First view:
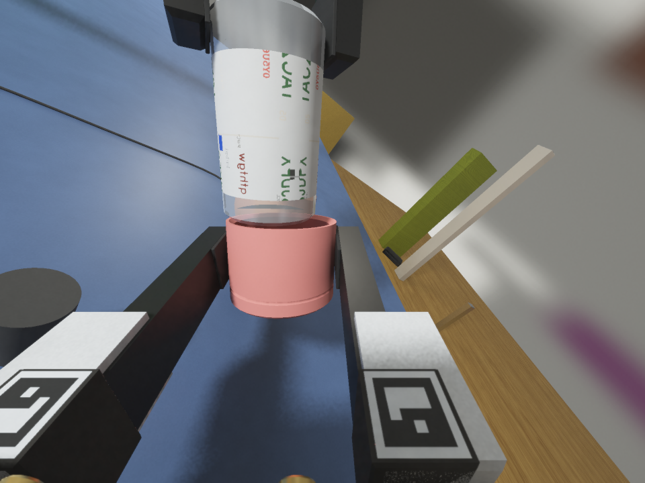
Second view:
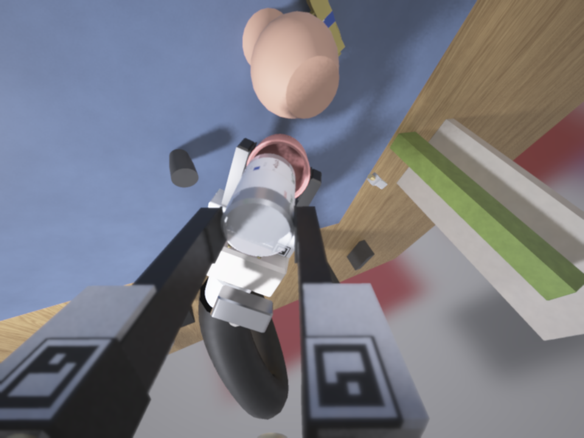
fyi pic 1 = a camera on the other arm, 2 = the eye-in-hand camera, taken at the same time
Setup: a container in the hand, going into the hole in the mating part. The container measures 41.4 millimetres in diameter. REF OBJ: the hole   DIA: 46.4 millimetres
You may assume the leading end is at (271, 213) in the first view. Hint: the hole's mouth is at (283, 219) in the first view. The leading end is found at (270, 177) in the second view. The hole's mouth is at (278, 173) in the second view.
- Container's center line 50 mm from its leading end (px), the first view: (270, 92)
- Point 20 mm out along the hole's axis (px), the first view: (282, 177)
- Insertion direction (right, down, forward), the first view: [-0.03, 0.97, 0.24]
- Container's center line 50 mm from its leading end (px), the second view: (262, 210)
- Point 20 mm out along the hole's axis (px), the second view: (276, 180)
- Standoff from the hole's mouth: 3.3 mm
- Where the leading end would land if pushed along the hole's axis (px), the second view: (270, 176)
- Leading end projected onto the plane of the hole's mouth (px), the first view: (271, 220)
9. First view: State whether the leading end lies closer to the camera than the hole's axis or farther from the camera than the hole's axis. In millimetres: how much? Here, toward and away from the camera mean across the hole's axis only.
Closer, 4.2 mm
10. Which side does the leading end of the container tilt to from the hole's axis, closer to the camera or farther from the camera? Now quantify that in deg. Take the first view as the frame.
Farther, 8°
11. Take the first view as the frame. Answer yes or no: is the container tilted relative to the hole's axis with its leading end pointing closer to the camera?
No
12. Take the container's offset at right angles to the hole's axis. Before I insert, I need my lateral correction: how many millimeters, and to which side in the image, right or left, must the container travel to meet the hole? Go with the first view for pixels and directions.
5.6 mm, right
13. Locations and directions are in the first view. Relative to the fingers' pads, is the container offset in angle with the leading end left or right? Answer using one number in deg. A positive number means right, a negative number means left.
1
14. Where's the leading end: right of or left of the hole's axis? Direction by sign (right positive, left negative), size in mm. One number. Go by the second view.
-5.5
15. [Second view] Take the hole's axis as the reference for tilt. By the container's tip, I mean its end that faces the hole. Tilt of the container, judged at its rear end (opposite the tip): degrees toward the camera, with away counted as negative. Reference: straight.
-8°
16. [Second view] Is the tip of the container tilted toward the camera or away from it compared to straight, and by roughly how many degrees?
Toward the camera, 8°
